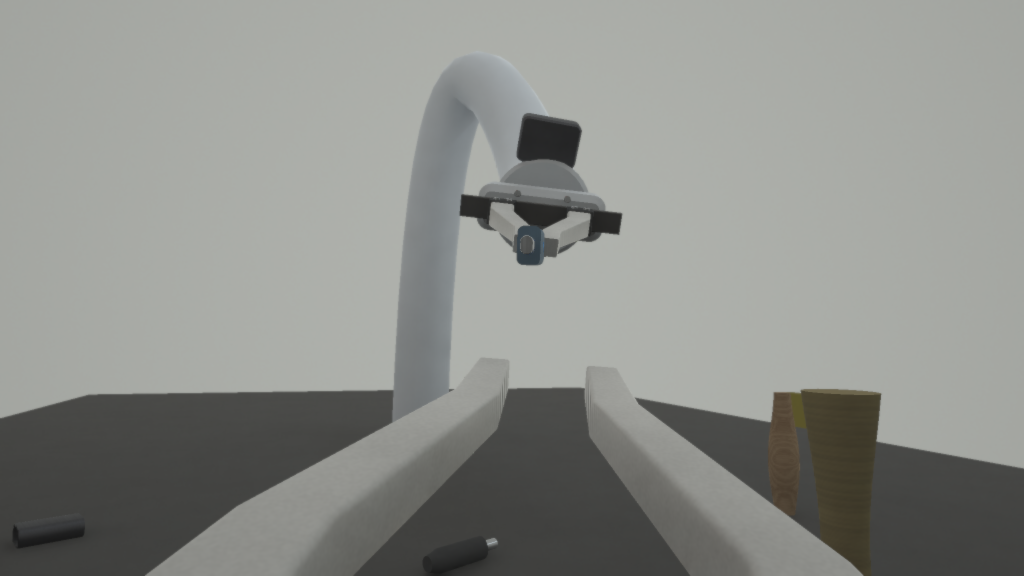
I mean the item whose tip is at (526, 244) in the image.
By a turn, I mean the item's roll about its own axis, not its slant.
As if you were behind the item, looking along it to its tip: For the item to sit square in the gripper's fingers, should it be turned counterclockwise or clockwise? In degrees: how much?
5° counterclockwise
